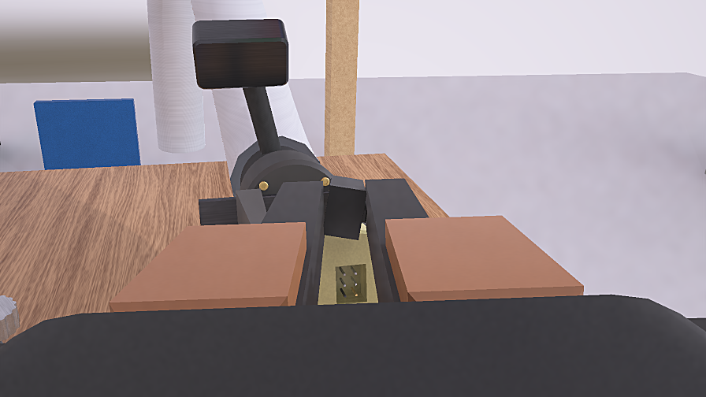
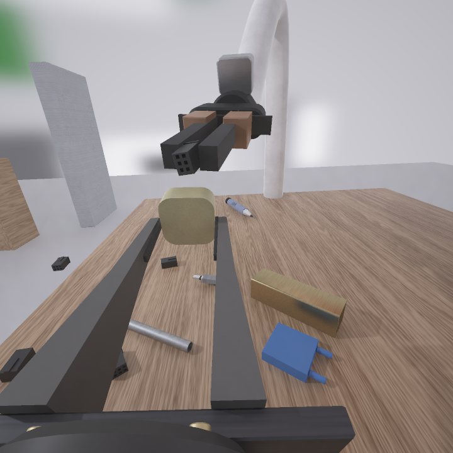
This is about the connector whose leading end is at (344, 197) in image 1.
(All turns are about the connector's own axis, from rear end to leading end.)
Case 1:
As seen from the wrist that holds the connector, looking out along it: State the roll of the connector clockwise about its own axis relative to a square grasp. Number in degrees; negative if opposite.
11.1
